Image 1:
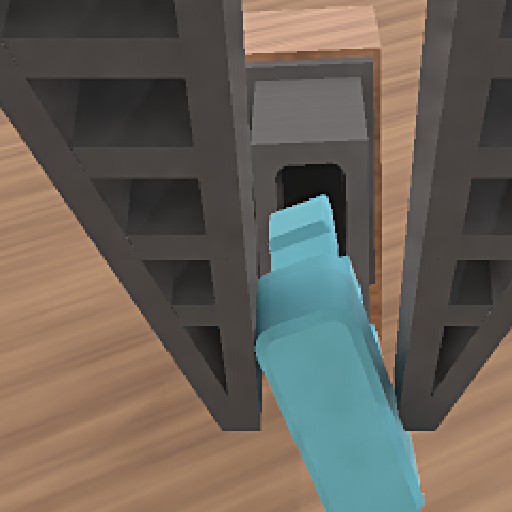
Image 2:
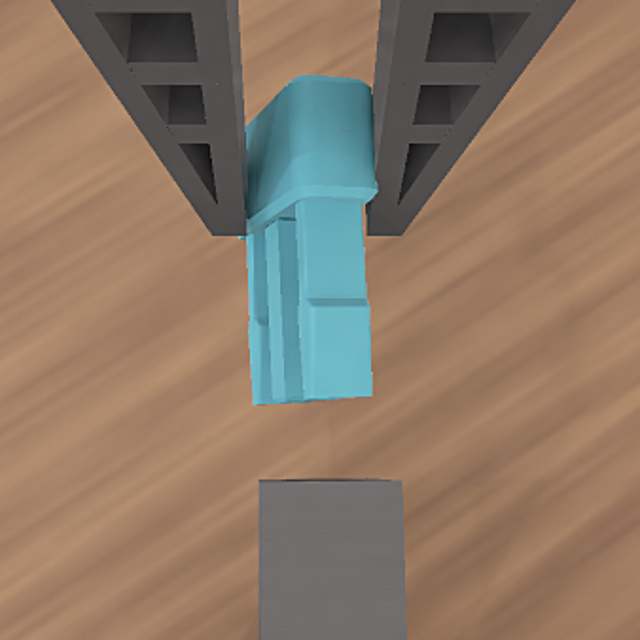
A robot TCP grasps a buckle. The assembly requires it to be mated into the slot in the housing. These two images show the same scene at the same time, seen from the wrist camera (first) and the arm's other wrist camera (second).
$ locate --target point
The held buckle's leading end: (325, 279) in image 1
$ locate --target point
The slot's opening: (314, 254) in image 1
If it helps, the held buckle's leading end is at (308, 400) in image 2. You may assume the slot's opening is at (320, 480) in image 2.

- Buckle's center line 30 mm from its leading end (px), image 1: (340, 400)
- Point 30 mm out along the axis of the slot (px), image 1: (316, 373)
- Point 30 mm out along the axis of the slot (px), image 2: (317, 242)
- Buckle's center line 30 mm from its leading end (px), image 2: (297, 164)
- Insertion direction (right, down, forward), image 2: [0.01, 0.99, -0.16]
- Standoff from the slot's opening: 1.0 cm
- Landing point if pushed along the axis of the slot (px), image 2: (309, 480)
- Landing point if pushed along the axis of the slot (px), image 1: (324, 245)
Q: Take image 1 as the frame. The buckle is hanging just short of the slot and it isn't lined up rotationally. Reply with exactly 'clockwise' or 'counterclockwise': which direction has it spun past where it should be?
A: counterclockwise
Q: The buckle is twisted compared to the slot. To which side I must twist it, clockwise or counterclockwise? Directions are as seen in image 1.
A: Clockwise
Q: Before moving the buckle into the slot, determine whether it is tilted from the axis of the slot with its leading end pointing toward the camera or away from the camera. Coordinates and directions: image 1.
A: Away
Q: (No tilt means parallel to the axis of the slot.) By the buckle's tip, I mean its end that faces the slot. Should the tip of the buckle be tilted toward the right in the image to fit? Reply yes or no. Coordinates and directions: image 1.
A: yes
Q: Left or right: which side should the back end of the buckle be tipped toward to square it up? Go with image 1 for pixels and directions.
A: Left
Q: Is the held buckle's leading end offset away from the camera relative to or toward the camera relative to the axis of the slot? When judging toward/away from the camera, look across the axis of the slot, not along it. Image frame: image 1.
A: Toward
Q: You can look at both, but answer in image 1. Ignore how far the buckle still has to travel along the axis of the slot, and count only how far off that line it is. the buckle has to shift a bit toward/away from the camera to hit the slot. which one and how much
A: away, 1 mm
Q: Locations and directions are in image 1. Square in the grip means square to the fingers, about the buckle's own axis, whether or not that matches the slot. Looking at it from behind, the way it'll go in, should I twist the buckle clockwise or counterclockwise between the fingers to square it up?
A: clockwise
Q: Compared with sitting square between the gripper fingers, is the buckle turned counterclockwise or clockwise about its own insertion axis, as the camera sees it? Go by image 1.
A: Counterclockwise
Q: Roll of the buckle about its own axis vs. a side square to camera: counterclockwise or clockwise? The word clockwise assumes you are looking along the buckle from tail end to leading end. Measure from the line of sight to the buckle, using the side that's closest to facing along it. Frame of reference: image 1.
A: Counterclockwise
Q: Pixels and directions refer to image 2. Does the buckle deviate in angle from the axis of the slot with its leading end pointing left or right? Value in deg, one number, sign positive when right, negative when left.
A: 2
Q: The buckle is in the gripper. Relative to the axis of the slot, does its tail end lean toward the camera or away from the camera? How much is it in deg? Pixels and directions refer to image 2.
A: Toward, 3°
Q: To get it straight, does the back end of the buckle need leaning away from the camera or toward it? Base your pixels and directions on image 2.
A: Away from the camera
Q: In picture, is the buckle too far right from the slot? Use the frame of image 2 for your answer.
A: No
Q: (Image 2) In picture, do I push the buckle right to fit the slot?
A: Yes
